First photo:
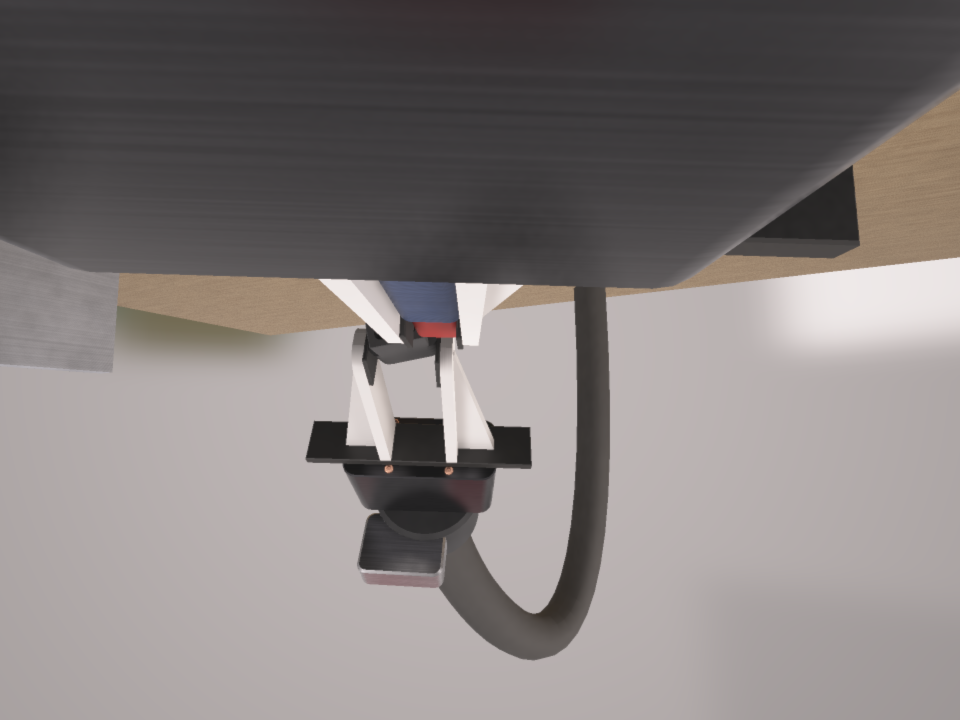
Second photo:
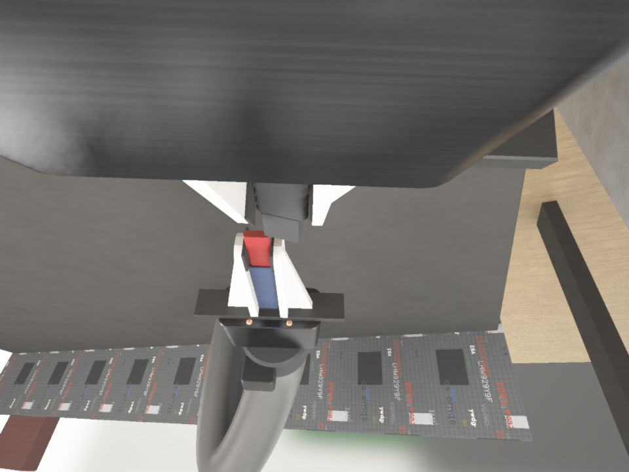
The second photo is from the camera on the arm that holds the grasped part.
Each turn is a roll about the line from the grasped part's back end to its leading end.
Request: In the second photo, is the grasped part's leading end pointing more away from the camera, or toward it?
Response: away
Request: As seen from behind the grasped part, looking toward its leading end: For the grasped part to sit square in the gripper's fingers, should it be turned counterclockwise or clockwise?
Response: counterclockwise
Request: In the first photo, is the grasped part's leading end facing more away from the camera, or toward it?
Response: toward
